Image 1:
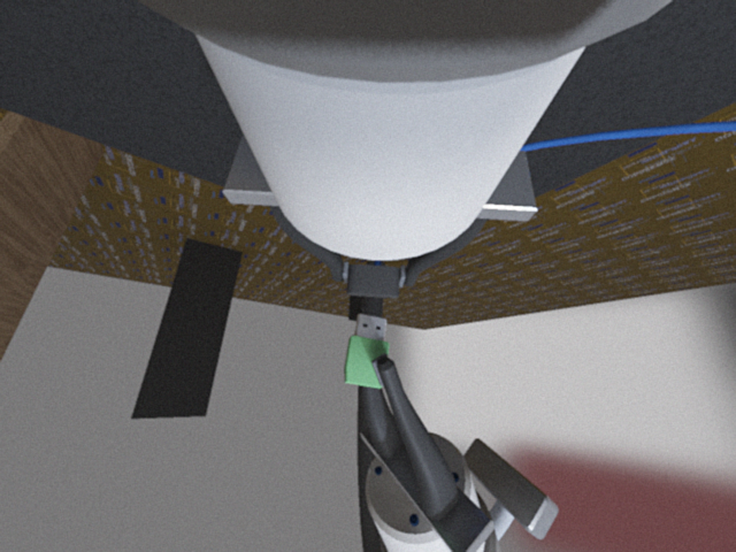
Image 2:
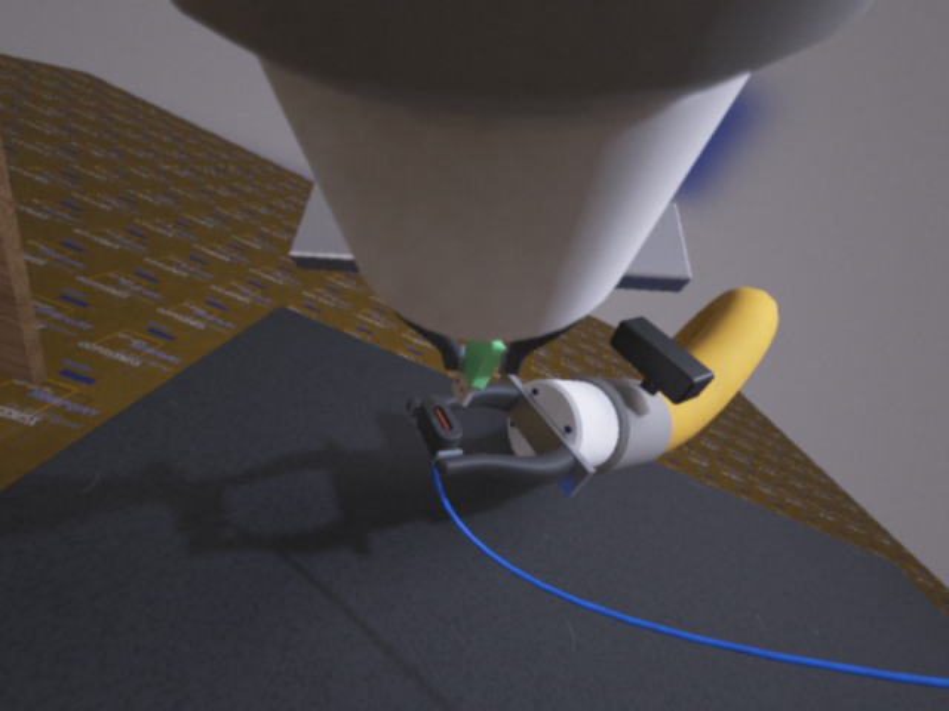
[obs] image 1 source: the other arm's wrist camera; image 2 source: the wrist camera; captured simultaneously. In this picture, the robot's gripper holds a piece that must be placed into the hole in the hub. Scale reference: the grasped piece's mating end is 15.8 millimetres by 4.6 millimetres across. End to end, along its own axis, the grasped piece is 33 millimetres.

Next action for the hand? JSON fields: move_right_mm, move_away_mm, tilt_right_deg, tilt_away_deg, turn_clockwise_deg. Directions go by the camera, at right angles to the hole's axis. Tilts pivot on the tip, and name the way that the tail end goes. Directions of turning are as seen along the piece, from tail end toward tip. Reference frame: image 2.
{"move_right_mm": -4.2, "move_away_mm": -4.4, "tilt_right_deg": -11, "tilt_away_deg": -13, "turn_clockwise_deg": -13}
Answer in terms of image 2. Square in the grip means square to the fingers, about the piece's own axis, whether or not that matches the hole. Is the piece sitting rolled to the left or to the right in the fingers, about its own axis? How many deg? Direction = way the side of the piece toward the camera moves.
Right, 24°
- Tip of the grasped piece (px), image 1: (372, 317)
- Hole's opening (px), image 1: (375, 296)
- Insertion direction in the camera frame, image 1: [0.07, -0.98, 0.17]
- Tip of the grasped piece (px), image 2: (458, 396)
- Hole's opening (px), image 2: (442, 417)
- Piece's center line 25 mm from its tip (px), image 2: (483, 352)
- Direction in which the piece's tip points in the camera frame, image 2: [-0.46, 0.82, 0.33]
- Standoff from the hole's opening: 11.9 mm
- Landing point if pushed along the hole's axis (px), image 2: (452, 413)
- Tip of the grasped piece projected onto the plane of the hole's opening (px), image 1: (373, 294)
